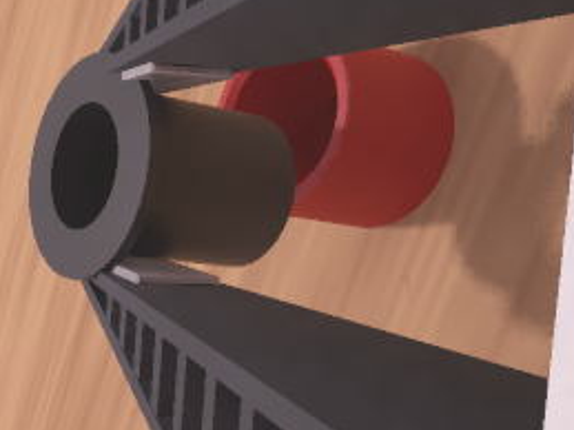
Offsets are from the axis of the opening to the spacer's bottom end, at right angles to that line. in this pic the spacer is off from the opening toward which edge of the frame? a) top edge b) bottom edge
b
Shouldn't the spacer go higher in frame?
Yes
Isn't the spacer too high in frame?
No
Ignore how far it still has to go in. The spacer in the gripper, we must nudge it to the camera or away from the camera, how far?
Away from the camera, 14.3 mm.
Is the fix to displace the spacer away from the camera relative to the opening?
Yes
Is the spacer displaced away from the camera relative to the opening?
No
